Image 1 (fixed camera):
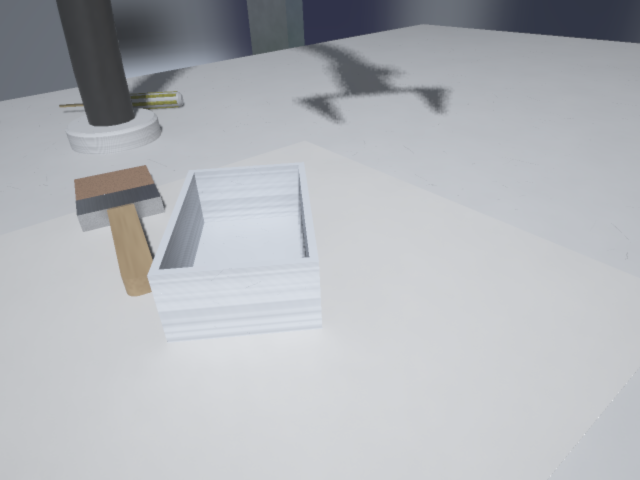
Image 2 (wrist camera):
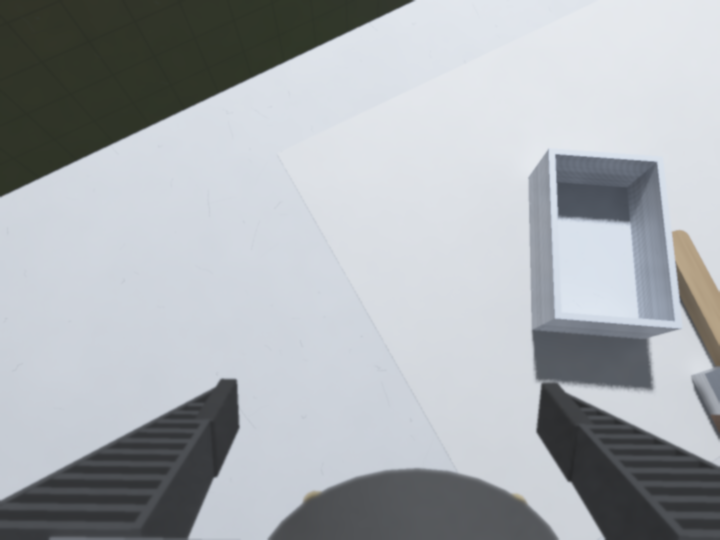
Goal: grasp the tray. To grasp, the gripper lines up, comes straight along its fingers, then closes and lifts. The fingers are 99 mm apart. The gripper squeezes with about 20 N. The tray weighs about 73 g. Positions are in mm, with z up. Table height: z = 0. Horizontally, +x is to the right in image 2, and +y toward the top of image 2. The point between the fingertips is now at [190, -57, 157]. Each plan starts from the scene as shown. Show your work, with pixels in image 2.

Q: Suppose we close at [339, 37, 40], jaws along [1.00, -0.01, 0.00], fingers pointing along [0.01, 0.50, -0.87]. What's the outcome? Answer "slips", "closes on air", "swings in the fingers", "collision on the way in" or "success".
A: Open fingertips: [533, 251] and [692, 253]
Their height above the table: 40 mm
Way in: clear.
The fingers overlap it by 5 mm from their tips.
Width at the pads: 75 mm
Once gripped, the pads press on it about 5° from head-on.
Weight: about 73 g
Center of mass: [593, 246]
The pads can hold that.
Answer: success

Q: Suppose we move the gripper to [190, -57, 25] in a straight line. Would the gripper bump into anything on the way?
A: Path of the gripper's tip: [388, 405] to [375, 410]
Height above the table: 157 mm to 25 mm
Nothing is in the way.
Answer: No

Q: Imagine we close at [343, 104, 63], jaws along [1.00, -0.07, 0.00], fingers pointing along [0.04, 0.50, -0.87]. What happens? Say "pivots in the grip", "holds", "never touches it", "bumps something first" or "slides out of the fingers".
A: Open fingertips: [541, 131] and [703, 141]
Their height above the table: 63 mm
Way in: clear.
Between the pads: nothing. They close 38 mm to the side of it.
Answer: never touches it

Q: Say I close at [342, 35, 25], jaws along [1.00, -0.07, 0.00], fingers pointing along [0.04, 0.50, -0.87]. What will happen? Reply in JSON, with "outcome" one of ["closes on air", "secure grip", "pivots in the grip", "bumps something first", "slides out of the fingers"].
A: Open fingertips: [530, 257] and [684, 268]
Their height above the table: 25 mm
Way in: clear.
The fingers overlap it by 22 mm from their tips.
Width at the pads: 75 mm
Once gripped, the pads press on it head-on.
Weight: about 73 g
Center of mass: [593, 246]
The pads can hold that.
Answer: {"outcome": "secure grip"}

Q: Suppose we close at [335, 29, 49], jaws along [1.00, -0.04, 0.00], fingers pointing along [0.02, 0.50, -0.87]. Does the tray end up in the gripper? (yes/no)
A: Open fingertips: [534, 256] and [701, 262]
Their height above the table: 49 mm
Way in: clear.
Between the pads: nothing. They close 6 mm short of it.
Answer: no
